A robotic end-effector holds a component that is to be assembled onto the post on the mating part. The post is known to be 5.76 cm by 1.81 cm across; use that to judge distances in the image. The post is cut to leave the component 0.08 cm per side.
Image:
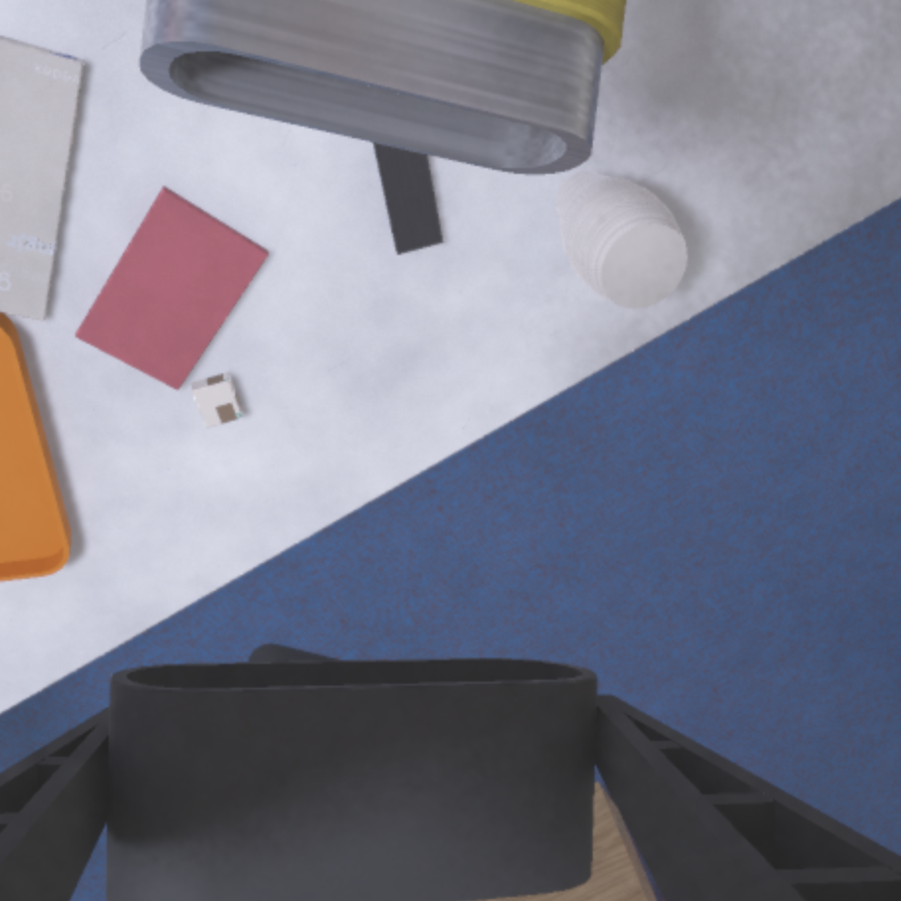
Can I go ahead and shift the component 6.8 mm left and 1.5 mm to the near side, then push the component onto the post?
No. Tilt the component's rear end 5.1 degrees left, pivoting on its leading end. Then make that move, and guide it straight on.
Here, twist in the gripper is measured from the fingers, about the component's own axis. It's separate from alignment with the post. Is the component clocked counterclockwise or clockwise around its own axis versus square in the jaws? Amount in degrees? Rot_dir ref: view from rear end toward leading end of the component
clockwise, 16.8 degrees
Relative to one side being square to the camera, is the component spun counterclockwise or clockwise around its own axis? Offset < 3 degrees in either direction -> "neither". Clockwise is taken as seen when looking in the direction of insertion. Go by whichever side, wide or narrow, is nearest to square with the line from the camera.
clockwise
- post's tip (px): (374, 115)
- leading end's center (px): (364, 672)
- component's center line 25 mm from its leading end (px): (360, 866)
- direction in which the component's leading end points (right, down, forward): [0.03, -1.00, -0.03]
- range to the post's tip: 14.3 cm
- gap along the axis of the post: 69.6 mm
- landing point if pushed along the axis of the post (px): (427, 126)
